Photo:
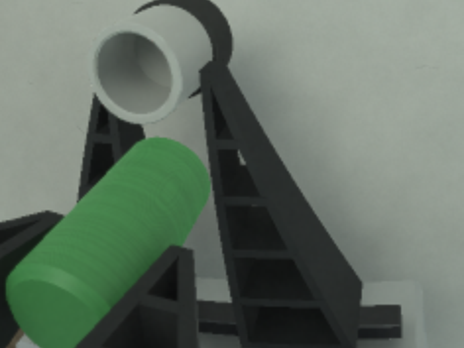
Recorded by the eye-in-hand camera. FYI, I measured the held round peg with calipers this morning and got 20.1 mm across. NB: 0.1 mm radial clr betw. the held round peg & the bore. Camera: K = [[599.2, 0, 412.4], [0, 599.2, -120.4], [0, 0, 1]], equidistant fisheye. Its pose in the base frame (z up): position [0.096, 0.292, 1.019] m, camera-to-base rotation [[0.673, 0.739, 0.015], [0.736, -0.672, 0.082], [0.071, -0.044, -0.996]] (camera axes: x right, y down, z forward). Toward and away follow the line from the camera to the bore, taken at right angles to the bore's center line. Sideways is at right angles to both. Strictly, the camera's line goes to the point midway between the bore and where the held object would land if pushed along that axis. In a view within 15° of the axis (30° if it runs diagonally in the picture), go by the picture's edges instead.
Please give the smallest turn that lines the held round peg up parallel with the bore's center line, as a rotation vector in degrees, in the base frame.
[2, -2, 0]

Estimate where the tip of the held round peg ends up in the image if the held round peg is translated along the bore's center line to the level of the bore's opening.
(187, 154)

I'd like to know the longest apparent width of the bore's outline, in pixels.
86 px

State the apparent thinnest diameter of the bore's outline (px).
69 px

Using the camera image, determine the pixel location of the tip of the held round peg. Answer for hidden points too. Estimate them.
(169, 175)

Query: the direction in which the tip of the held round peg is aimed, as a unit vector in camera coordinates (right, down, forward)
[-0.05, 0.02, 1.00]

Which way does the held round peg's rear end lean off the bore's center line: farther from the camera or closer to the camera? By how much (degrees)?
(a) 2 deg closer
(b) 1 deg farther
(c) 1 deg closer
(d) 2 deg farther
a

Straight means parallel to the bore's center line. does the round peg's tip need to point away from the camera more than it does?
no

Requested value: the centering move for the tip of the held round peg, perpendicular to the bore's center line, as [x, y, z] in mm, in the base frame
[-22.5, 3.6, -0.4]

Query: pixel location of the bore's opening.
(132, 74)

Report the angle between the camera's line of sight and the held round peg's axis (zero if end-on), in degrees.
34 deg

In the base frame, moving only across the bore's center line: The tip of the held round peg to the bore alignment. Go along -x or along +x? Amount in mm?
-x, 22.5 mm

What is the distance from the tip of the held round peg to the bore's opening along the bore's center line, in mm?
12.0 mm

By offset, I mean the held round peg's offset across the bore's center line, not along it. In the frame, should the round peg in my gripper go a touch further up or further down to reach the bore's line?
up

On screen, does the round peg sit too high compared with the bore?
No

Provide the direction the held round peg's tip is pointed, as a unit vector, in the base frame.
[0.00, 0.03, -1.00]
